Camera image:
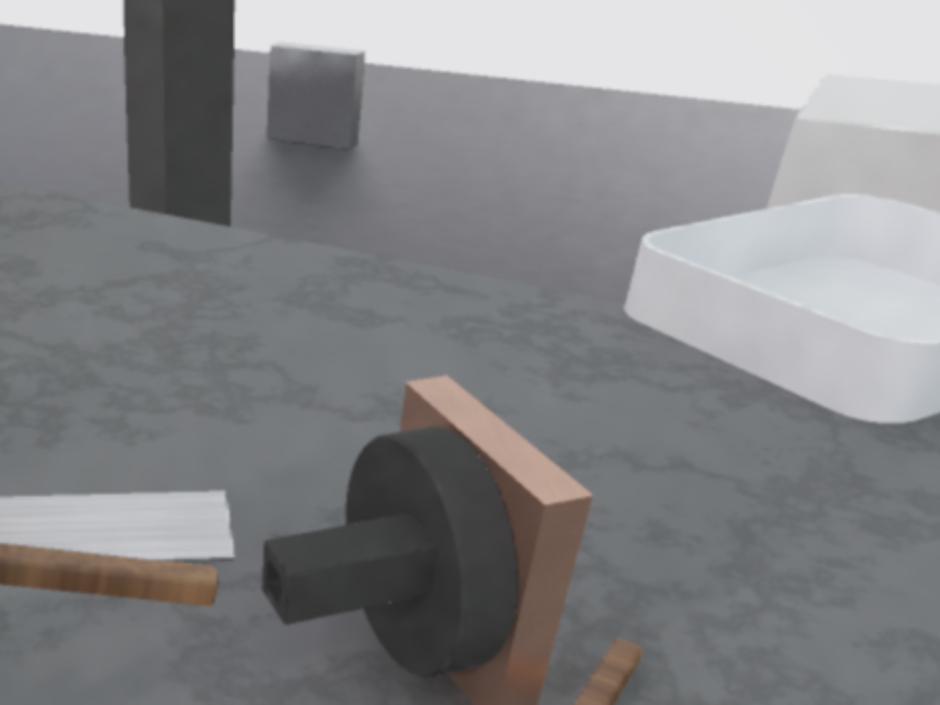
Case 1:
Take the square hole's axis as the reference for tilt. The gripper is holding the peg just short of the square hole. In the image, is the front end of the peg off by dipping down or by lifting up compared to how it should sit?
down

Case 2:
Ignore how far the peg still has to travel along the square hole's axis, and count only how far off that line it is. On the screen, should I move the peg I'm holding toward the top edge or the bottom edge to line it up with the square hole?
bottom

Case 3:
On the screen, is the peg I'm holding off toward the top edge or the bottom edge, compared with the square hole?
top

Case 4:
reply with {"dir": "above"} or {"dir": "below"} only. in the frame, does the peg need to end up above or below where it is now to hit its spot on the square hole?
{"dir": "below"}

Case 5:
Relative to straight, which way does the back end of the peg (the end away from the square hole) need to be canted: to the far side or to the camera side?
Camera side

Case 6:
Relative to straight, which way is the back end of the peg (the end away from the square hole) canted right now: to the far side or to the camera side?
Far side
